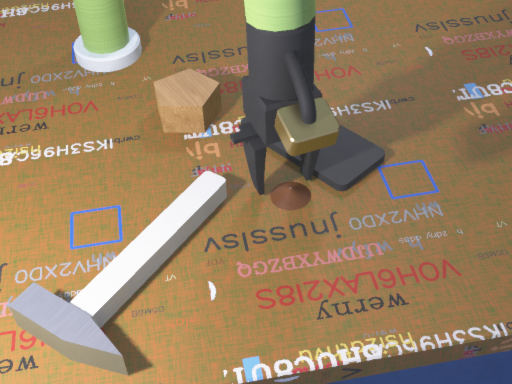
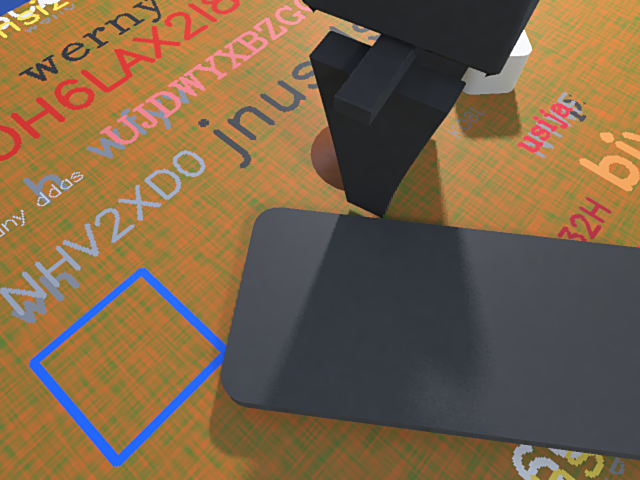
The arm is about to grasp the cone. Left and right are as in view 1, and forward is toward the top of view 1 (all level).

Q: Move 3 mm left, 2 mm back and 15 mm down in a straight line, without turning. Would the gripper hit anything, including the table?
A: Yes.
